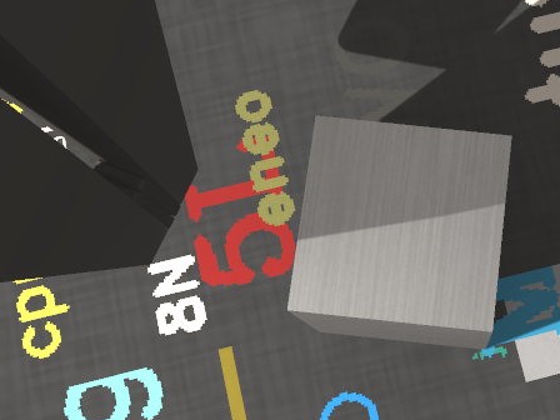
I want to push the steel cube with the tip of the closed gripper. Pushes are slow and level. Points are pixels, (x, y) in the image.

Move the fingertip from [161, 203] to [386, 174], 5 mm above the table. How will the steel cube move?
It slides, and turns clockwise by about 25° (seen from above).
